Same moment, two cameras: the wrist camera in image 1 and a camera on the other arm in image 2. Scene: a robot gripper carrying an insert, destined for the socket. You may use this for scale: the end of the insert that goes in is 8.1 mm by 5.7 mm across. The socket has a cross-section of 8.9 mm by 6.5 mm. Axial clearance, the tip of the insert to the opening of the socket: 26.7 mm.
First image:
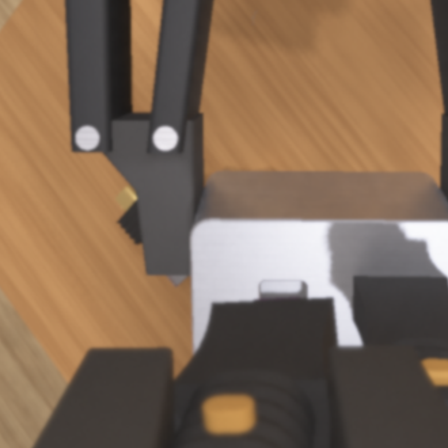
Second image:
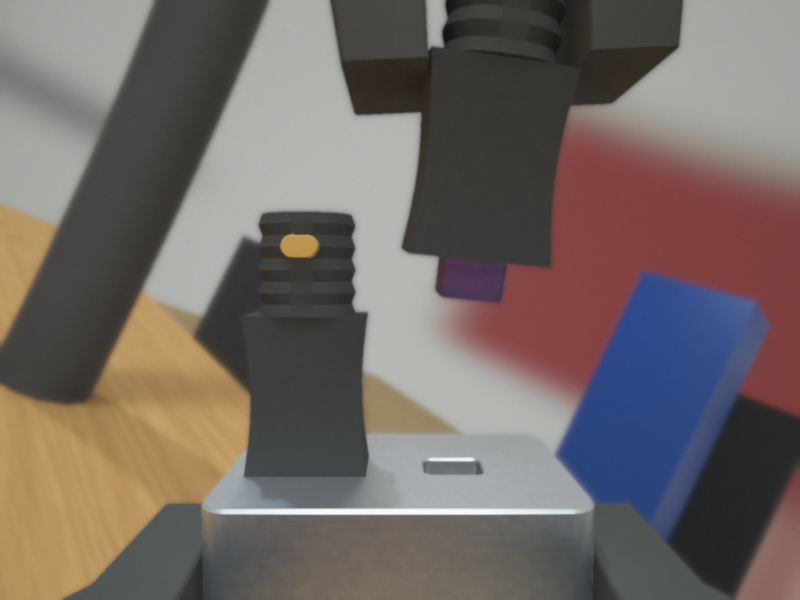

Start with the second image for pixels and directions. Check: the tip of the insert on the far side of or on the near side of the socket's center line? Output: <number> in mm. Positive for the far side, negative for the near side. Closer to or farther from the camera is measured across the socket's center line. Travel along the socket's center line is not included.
-11.1

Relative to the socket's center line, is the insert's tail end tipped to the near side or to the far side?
near side

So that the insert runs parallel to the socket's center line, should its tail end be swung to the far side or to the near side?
far side

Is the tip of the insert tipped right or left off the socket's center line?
left

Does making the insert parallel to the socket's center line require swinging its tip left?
no

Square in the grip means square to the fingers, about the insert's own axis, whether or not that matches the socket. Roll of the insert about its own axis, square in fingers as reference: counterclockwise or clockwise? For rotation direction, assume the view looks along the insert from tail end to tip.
counterclockwise

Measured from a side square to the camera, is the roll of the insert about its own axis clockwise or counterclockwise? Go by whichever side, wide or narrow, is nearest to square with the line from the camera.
counterclockwise

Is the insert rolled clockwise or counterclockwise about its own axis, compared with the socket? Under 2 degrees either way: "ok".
counterclockwise

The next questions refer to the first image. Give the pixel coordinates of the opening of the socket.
(283, 296)

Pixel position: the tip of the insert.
(279, 314)

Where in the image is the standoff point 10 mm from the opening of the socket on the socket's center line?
(283, 324)

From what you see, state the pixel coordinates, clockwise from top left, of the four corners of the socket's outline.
(259, 280), (306, 281), (306, 312), (259, 312)

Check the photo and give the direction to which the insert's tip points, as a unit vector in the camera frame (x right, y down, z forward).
[0.14, -0.10, 0.99]

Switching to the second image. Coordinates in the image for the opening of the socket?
(452, 466)

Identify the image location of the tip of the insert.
(467, 297)

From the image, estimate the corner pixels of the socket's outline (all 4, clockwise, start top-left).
(422, 458), (478, 458), (484, 474), (424, 474)

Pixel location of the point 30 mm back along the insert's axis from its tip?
(498, 55)

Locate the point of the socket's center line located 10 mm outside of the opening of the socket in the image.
(452, 402)

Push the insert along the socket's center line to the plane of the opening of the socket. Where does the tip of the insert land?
(465, 496)

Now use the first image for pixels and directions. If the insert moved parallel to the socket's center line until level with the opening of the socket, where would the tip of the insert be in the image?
(279, 241)

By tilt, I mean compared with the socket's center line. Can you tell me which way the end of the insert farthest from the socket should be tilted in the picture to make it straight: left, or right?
Right
